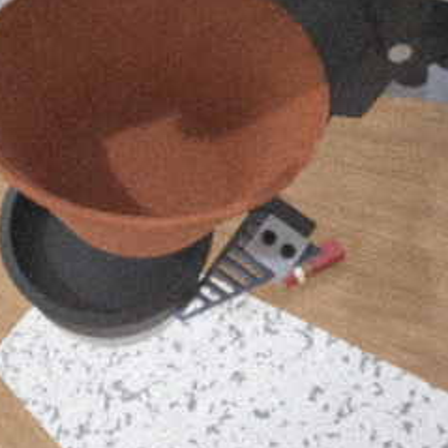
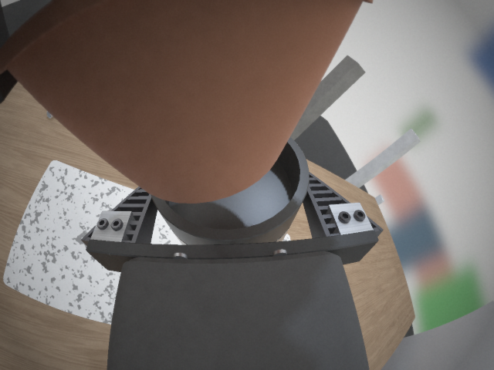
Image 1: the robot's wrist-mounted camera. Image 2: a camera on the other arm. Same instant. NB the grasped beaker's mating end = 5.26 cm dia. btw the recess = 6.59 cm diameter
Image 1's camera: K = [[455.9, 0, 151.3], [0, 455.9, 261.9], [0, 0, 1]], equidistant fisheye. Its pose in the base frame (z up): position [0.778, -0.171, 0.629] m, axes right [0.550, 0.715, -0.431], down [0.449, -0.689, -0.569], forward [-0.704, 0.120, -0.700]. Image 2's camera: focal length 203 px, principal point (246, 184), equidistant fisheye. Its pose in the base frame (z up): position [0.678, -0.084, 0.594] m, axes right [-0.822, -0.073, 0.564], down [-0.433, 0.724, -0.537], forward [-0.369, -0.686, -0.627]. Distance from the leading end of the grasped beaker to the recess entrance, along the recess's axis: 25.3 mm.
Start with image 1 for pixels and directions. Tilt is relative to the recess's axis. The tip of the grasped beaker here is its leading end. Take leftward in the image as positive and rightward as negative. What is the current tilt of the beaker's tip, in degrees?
3°

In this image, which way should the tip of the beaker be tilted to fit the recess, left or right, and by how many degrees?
Right, 3 degrees

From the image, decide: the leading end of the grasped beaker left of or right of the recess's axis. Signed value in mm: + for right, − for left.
12.6

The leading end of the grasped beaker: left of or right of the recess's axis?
right

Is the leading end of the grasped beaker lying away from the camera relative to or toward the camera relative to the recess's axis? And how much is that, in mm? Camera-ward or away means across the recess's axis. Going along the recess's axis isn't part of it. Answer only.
away, 1.6 mm

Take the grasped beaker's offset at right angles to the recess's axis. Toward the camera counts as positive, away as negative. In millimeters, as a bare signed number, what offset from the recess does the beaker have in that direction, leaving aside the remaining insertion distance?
-1.6
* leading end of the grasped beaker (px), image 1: (140, 171)
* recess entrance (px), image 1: (103, 217)
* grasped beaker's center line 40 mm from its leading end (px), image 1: (147, 77)
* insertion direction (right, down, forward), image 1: [-0.01, 0.33, 0.95]
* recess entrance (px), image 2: (228, 161)
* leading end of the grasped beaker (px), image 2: (201, 133)
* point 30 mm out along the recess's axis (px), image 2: (225, 104)
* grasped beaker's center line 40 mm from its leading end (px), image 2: (180, 7)
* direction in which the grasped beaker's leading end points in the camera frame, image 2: [0.00, 0.56, 0.83]
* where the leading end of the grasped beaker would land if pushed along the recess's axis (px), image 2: (209, 180)
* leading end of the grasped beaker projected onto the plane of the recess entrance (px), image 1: (140, 209)

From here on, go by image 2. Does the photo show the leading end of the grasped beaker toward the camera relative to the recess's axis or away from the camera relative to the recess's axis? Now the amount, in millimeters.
toward, 9.1 mm

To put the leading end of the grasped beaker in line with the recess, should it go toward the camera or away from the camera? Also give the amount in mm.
away, 9.1 mm
